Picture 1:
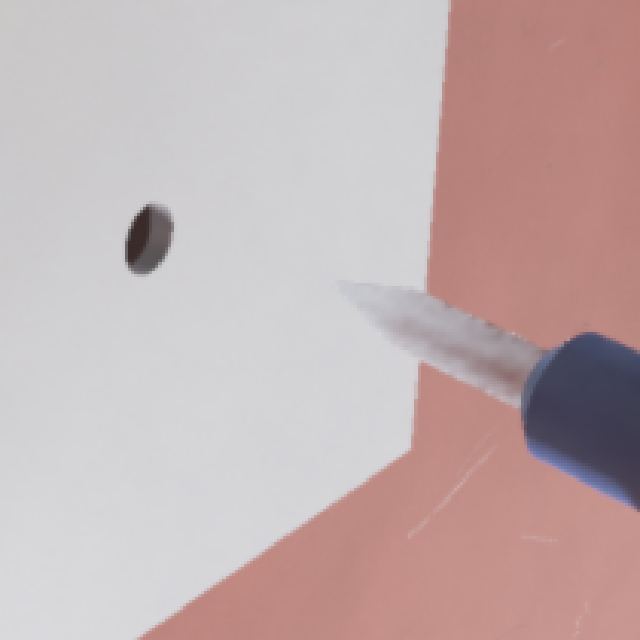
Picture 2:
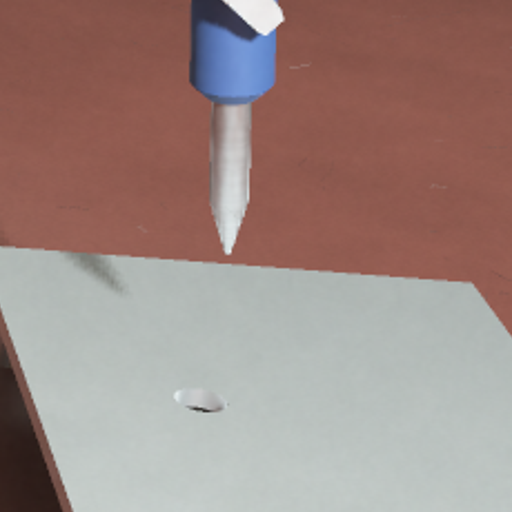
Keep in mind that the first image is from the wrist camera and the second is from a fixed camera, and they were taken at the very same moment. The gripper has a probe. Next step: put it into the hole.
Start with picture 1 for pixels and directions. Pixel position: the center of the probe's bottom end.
(337, 284)

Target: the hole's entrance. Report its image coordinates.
(149, 239)

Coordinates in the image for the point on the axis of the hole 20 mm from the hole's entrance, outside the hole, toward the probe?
(320, 294)

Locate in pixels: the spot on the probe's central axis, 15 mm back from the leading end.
(467, 348)

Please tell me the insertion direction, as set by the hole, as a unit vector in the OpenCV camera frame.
[-0.78, -0.25, 0.57]

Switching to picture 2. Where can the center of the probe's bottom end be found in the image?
(227, 253)

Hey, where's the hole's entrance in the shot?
(201, 400)

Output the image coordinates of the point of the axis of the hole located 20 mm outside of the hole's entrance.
(225, 266)

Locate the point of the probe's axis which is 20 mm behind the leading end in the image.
(231, 117)

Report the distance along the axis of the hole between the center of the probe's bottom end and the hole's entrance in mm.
21.4 mm

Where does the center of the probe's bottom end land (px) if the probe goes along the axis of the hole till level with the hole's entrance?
(201, 396)

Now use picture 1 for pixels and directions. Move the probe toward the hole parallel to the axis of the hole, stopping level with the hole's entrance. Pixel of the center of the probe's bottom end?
(151, 225)

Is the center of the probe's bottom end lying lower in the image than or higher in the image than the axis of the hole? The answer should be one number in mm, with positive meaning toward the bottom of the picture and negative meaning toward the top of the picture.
-1.3

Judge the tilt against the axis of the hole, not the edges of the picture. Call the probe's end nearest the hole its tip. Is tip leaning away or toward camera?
away

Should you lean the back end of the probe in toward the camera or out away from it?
away

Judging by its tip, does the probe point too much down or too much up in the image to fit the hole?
up

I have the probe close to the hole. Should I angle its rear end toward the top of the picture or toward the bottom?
Top
